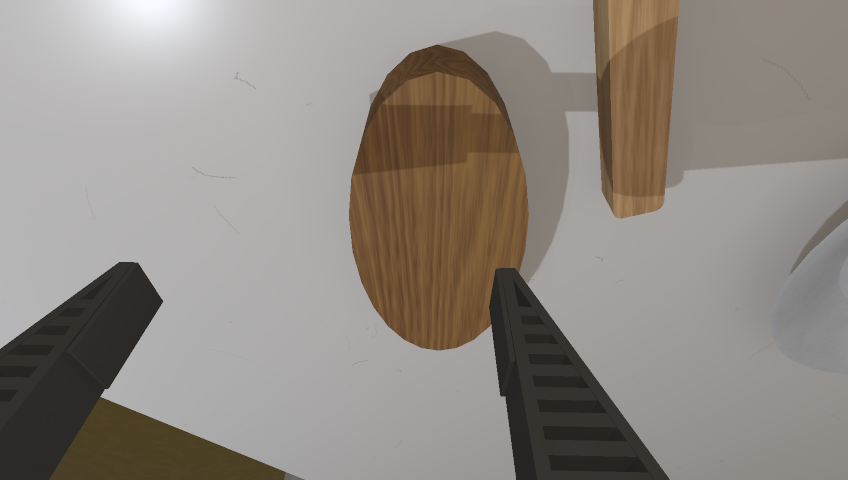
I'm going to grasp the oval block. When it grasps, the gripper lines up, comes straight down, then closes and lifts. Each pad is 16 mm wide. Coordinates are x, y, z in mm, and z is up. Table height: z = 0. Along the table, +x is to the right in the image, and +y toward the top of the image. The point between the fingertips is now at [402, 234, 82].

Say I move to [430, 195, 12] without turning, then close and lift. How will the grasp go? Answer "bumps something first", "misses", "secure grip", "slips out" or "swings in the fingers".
secure grip
